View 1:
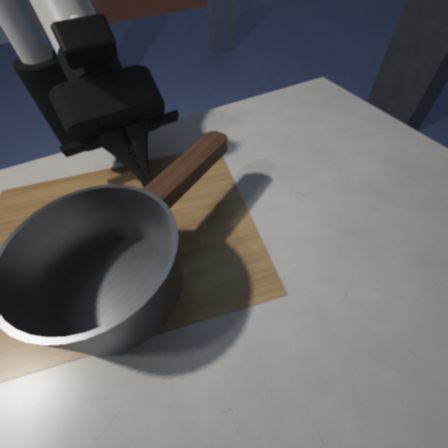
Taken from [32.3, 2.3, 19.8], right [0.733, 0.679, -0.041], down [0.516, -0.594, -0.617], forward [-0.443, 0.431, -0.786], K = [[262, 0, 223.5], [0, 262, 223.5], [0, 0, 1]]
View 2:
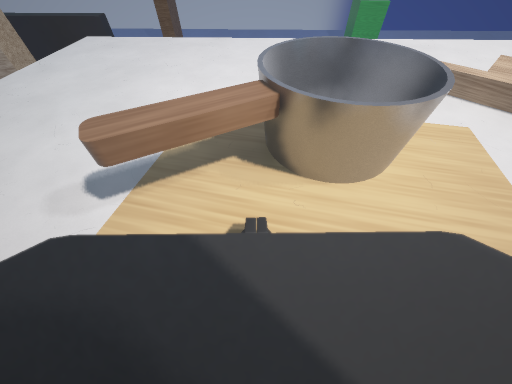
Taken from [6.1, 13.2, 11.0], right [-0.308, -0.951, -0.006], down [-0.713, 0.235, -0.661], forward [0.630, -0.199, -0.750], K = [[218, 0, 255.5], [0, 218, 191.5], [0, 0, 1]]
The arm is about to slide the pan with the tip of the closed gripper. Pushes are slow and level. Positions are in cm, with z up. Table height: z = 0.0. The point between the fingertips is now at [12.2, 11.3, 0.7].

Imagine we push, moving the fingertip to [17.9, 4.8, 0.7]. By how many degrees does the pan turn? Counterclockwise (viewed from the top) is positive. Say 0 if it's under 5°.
0
